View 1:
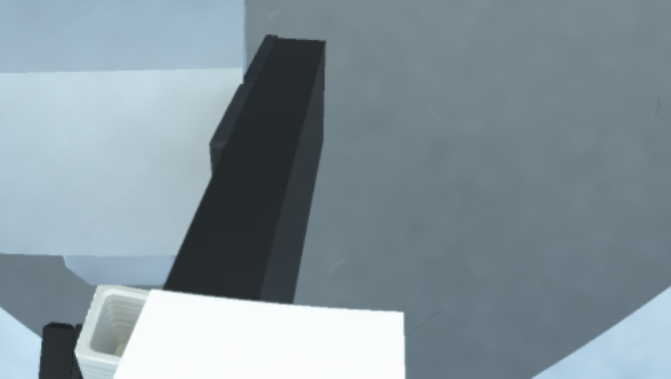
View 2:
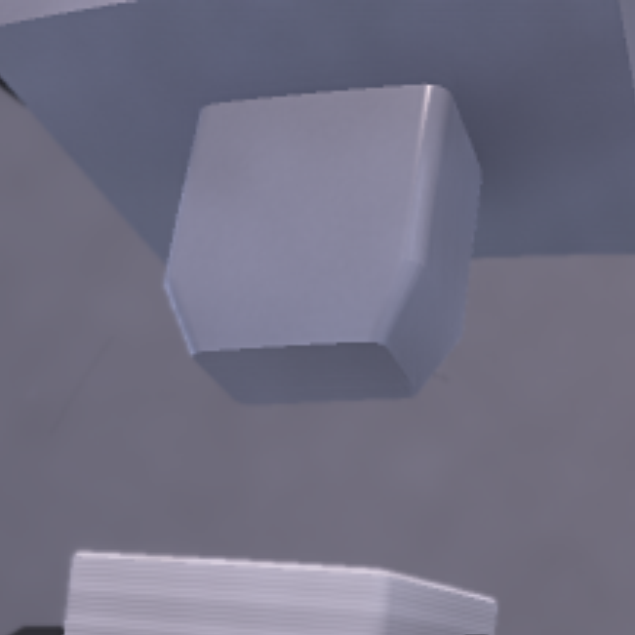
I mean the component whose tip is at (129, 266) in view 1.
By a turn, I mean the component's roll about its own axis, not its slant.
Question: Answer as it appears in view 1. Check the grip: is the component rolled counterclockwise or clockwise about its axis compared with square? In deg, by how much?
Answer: Counterclockwise, 12°
